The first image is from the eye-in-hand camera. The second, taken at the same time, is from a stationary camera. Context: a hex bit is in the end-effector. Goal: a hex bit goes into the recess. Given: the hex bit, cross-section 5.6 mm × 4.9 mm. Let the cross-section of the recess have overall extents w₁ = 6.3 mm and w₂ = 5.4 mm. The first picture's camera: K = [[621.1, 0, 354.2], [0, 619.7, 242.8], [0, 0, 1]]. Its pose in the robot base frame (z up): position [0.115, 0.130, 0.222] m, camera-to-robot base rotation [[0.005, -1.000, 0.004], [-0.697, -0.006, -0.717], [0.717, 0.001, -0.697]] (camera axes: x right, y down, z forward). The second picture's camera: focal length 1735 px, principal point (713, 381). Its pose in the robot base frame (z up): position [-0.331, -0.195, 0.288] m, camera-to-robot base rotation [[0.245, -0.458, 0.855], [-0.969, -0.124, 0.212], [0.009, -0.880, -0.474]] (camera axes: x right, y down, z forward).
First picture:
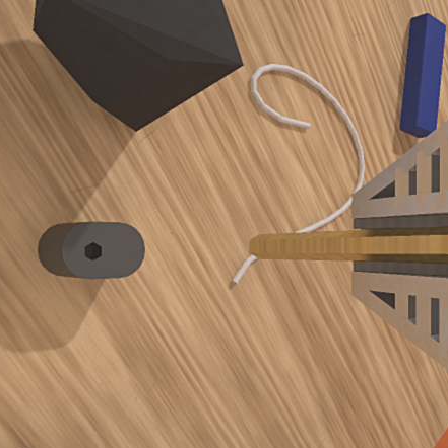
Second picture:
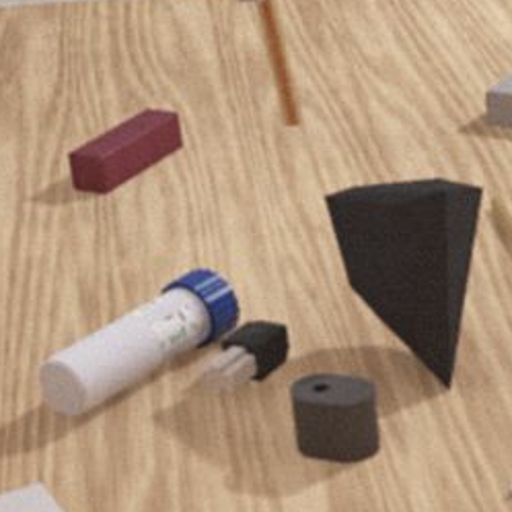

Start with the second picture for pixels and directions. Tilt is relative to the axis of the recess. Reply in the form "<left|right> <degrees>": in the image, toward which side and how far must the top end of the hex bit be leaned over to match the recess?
right 6.7

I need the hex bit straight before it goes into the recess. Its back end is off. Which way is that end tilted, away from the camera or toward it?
Away from the camera.

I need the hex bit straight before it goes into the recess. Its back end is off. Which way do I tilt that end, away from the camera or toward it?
Toward the camera.

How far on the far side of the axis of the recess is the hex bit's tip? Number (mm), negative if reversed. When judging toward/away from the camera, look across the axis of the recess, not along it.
2

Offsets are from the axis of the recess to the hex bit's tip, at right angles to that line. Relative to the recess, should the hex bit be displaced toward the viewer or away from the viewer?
Toward the viewer

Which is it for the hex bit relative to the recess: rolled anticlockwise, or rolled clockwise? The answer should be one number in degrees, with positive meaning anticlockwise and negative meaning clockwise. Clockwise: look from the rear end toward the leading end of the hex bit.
0.0

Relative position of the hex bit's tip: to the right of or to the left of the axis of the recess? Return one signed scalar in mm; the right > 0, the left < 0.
1
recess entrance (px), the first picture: (93, 251)
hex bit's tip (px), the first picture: (258, 246)
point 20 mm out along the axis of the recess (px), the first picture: (121, 252)
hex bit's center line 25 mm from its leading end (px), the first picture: (322, 246)
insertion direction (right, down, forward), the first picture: [-0.72, 0.00, 0.70]
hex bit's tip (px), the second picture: (293, 124)
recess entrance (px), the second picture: (320, 388)
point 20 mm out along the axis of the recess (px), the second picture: (314, 331)
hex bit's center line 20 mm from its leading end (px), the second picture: (278, 58)
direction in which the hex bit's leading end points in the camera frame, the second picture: [0.12, 0.89, 0.43]
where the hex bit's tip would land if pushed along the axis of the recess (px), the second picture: (322, 385)
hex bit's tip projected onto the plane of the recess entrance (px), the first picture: (92, 245)
